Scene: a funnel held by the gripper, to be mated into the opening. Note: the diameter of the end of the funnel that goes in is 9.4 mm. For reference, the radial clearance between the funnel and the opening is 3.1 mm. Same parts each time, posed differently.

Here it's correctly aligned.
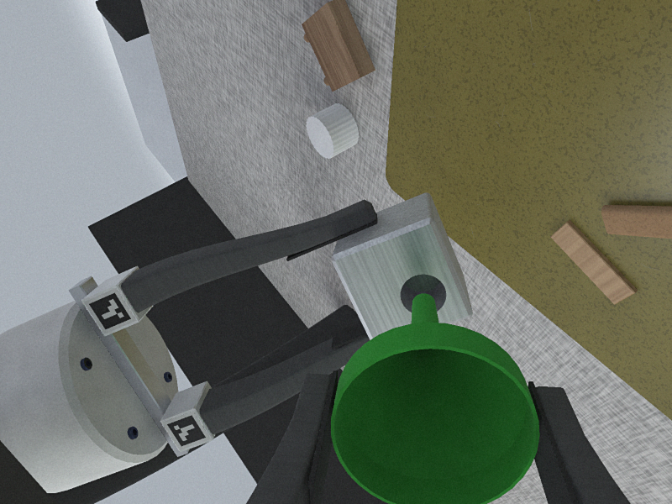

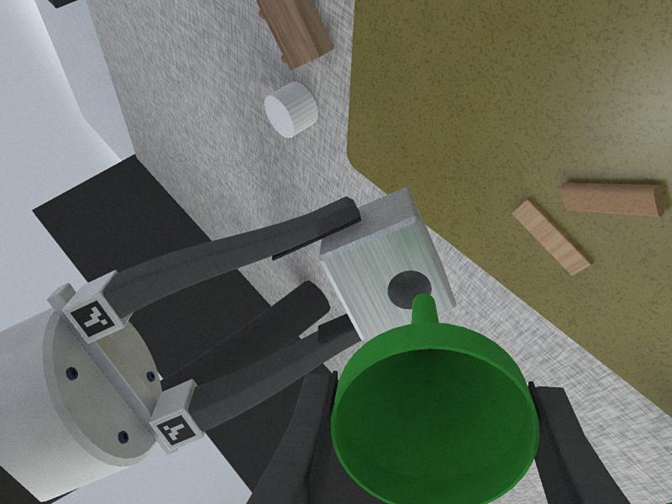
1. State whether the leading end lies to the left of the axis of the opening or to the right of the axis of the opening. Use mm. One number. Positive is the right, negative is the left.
+3.7
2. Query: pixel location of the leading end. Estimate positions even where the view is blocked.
[423, 303]

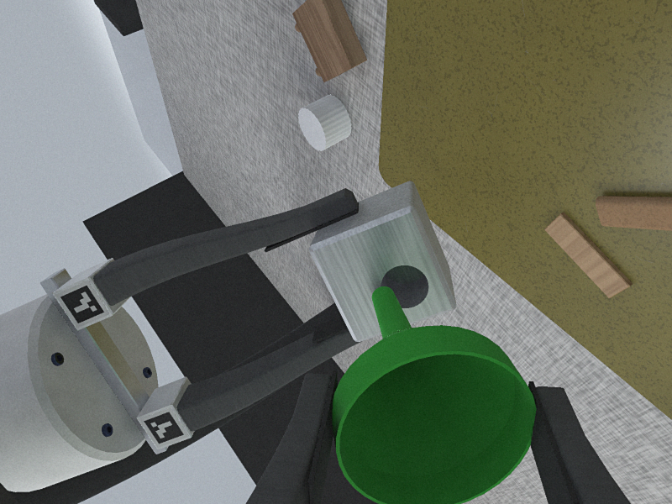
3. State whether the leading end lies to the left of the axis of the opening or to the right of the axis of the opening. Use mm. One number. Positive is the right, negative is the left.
-6.9
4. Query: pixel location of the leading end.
[383, 296]

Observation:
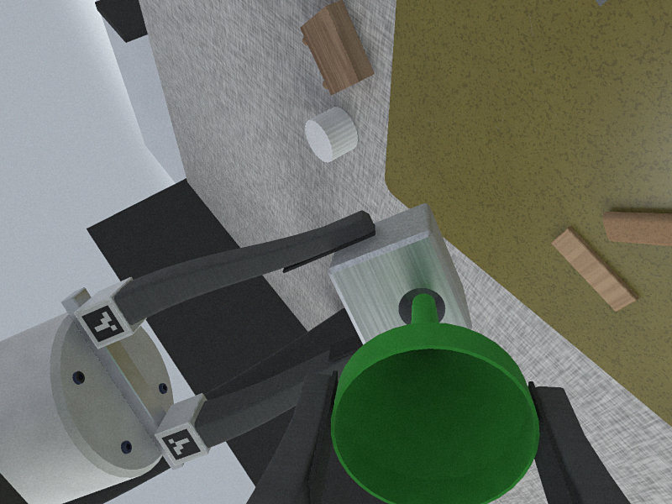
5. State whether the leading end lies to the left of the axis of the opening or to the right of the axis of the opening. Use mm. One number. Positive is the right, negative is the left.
+0.8
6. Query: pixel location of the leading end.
[423, 303]
